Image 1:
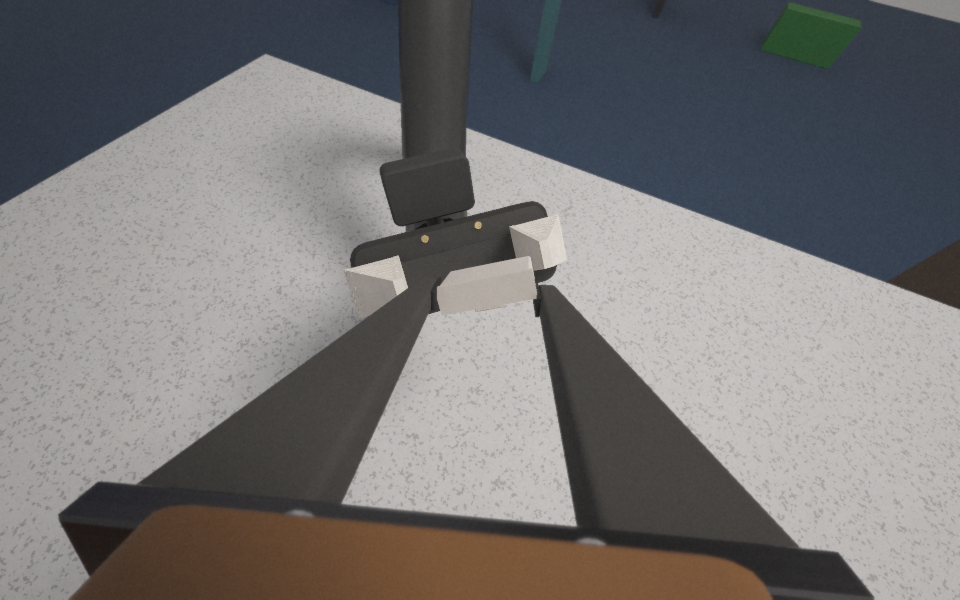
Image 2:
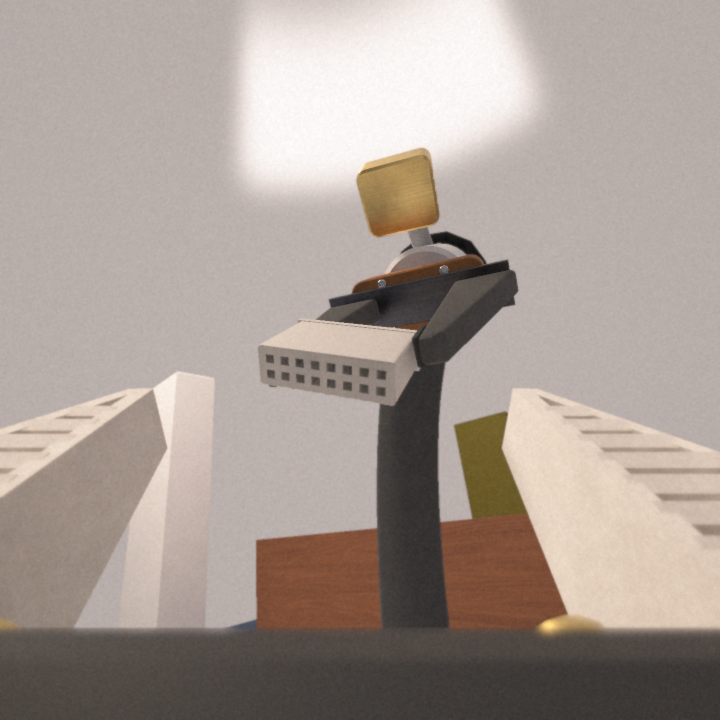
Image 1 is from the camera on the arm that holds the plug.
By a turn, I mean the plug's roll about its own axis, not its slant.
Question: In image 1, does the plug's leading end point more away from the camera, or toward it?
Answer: Away

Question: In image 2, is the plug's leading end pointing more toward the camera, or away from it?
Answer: Toward

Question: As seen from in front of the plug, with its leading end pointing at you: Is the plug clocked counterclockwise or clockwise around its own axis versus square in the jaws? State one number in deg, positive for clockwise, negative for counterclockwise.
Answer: 15.6
